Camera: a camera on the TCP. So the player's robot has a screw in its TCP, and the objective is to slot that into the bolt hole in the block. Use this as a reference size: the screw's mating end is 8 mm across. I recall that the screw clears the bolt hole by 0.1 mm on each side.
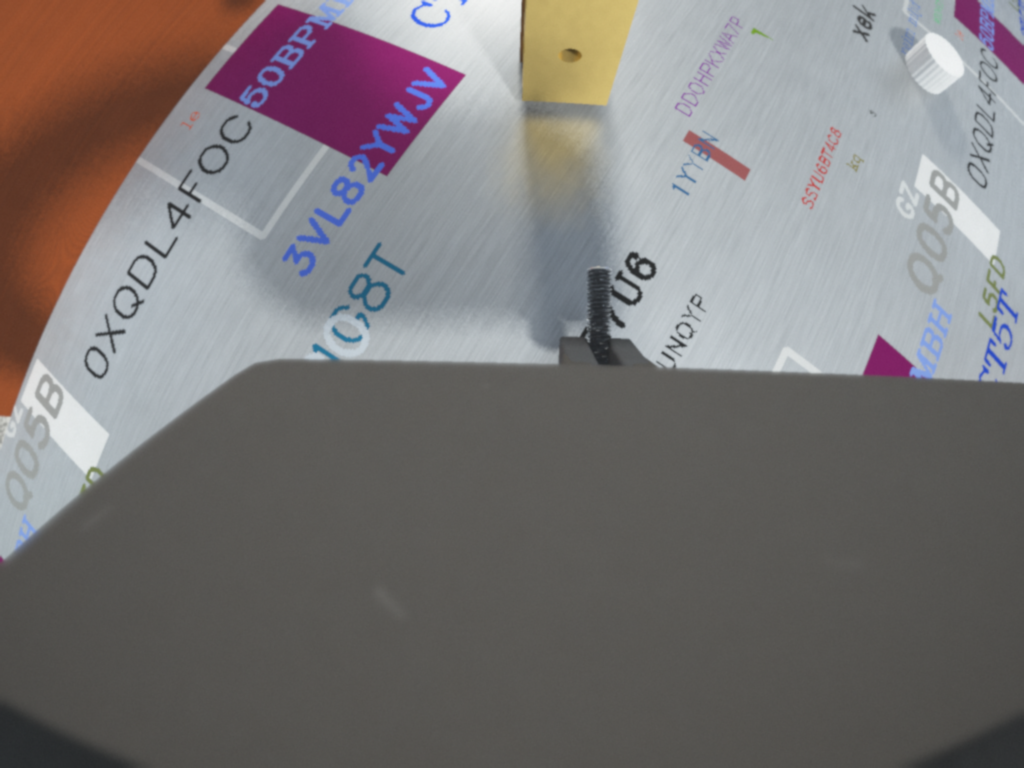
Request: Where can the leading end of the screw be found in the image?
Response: [599, 268]
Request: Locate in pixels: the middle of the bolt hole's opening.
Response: [570, 55]
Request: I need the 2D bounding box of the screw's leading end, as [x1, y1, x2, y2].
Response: [586, 266, 611, 270]
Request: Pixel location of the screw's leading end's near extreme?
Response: [599, 266]
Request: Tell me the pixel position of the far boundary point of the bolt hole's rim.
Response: [570, 62]
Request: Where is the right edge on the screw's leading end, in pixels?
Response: [611, 268]
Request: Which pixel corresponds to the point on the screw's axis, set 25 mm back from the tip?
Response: [598, 350]
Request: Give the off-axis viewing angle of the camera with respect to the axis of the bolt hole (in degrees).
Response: 51°
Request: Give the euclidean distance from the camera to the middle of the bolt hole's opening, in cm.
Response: 20.1 cm
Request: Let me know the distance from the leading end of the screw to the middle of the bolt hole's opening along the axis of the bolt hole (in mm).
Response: 80.2 mm
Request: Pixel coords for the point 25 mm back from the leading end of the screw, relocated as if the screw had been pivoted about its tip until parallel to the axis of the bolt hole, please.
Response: [599, 349]
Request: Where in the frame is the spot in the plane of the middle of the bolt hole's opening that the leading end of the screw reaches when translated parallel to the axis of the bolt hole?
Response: [592, 59]
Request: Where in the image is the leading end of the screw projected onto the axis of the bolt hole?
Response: [573, 266]
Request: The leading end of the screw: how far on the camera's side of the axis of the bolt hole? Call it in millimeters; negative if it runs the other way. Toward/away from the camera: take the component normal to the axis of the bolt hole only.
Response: -2.3
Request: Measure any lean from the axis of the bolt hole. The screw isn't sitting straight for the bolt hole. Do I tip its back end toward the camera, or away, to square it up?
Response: Toward
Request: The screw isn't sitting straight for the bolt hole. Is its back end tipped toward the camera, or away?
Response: Away
